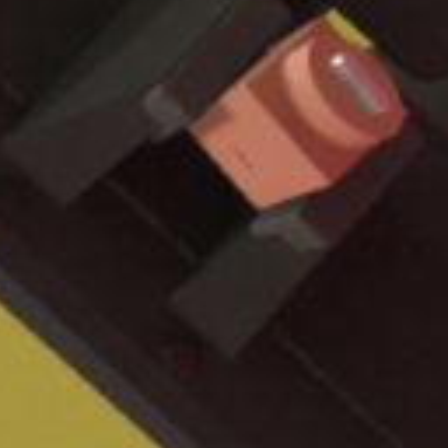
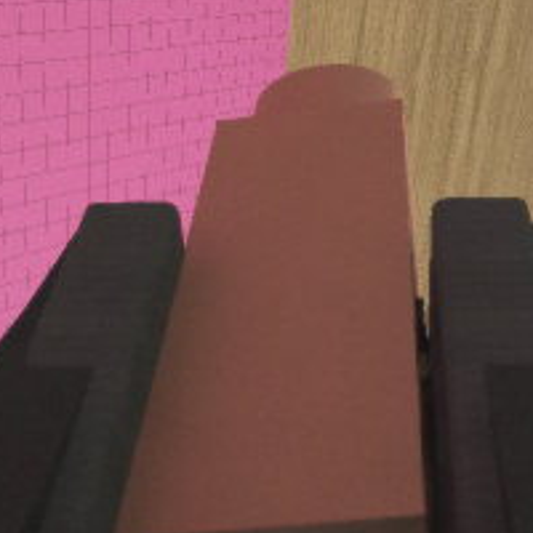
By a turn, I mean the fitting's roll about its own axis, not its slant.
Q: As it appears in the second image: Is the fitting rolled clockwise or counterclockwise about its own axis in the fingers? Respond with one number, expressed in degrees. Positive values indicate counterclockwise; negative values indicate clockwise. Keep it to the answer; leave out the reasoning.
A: 6
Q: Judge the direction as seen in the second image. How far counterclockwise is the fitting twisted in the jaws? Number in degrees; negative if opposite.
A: 6
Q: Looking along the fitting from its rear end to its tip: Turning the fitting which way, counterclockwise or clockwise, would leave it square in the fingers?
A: Clockwise
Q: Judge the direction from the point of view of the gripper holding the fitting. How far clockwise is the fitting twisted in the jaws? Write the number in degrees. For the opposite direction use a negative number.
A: -6
